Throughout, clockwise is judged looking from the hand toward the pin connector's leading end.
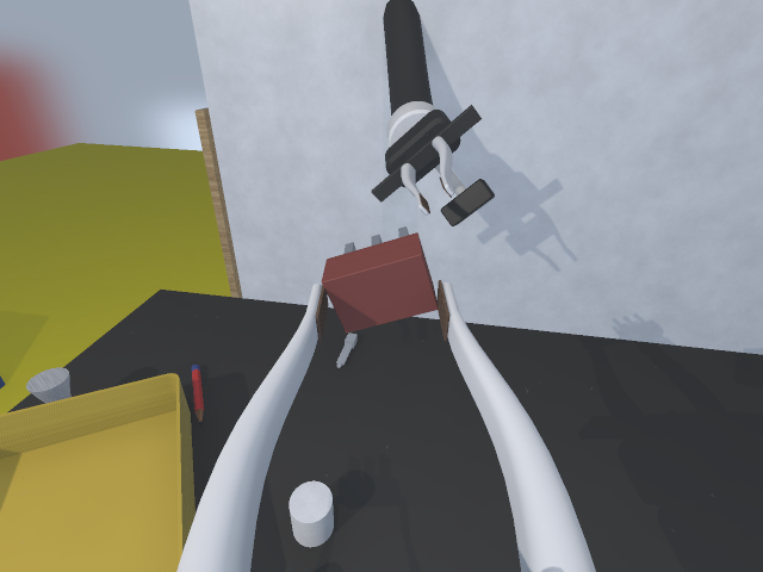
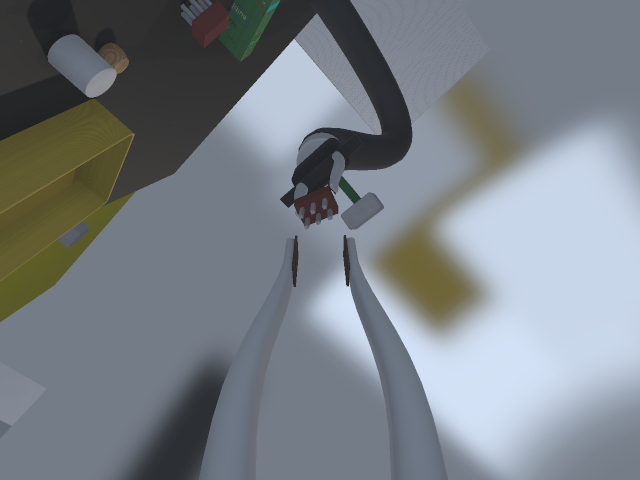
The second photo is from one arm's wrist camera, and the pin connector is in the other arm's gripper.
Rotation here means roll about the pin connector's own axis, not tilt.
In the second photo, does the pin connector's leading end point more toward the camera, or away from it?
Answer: toward
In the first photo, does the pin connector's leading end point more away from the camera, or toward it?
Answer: away
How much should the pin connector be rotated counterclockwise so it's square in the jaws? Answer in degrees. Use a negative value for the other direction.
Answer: -17.3
